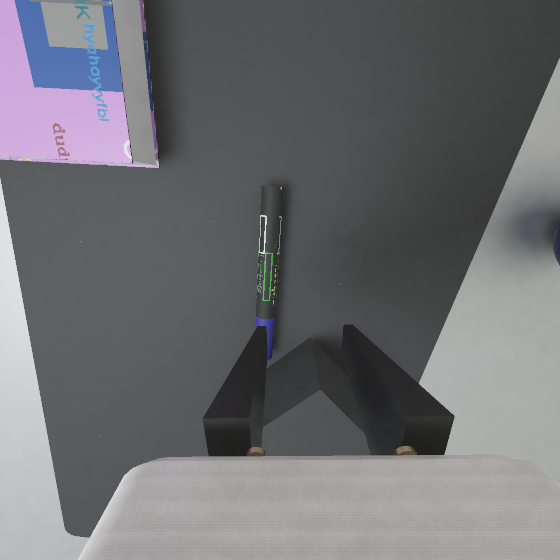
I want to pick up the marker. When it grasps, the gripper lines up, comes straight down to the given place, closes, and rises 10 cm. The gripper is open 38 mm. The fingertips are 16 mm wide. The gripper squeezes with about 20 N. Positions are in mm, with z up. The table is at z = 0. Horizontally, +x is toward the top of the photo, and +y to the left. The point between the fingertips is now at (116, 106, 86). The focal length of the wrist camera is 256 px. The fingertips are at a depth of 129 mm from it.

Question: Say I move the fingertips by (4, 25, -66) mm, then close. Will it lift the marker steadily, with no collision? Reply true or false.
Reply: false

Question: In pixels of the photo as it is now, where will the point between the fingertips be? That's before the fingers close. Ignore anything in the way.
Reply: (264, 285)
